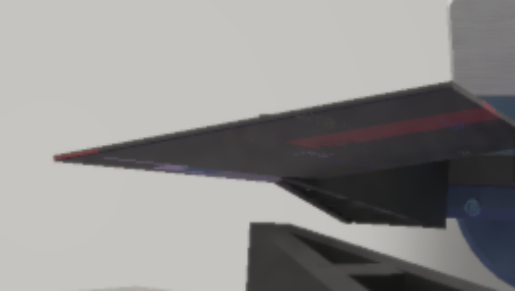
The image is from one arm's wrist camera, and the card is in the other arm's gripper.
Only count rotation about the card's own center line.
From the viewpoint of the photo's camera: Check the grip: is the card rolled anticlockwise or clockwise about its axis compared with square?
anticlockwise
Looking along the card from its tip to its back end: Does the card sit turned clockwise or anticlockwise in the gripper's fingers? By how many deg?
10° anticlockwise
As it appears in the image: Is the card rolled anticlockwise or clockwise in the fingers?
anticlockwise
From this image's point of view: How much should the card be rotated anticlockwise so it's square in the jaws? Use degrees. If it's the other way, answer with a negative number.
-10
